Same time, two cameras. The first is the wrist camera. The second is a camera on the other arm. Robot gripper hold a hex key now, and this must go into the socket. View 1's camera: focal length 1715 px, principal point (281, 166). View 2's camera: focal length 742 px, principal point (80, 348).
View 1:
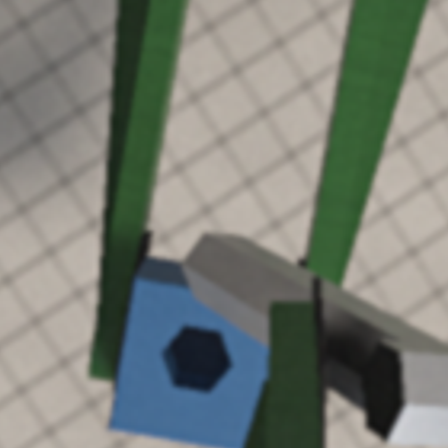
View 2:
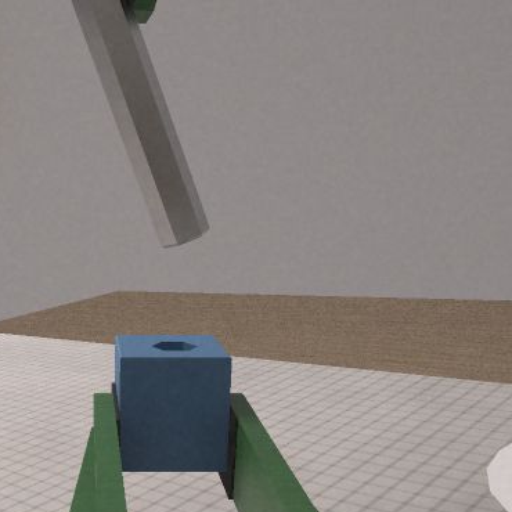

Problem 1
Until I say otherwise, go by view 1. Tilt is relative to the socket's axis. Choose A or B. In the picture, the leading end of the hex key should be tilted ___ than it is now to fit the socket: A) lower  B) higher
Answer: A
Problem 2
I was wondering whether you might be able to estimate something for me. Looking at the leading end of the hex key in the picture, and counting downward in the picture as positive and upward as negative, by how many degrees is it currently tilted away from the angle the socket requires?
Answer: -4.4°
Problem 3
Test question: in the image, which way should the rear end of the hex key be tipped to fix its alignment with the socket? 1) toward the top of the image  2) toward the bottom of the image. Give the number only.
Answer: 1
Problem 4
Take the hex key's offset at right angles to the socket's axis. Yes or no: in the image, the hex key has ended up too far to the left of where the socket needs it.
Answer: No
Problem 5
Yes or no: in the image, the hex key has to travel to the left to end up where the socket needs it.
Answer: Yes
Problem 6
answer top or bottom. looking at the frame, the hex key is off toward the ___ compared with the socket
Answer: top
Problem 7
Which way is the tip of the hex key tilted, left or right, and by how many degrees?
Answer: Left, 20.9 degrees
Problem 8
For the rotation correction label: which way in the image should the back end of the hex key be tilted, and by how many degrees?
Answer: Left, 20.9°
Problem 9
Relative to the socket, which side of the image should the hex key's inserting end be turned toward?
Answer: Right
